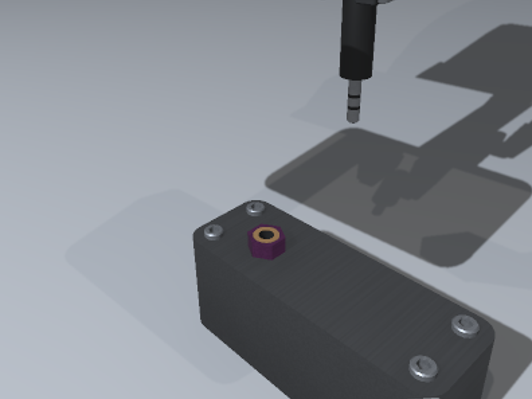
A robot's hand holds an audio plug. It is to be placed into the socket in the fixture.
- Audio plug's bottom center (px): [352, 121]
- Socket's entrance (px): [266, 234]
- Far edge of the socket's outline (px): [267, 230]
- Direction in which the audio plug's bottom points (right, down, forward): [0.06, 0.89, 0.45]
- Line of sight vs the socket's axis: 54°
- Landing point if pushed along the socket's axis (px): [349, 174]

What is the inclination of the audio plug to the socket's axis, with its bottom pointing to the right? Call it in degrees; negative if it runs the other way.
0

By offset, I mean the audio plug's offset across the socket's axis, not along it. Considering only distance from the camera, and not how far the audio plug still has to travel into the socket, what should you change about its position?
Move it closer to the camera

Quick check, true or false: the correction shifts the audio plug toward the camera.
True

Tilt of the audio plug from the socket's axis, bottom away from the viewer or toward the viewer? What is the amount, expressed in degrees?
0°

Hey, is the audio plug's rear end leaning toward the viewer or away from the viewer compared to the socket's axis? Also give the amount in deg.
0°
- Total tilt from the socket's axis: 0°
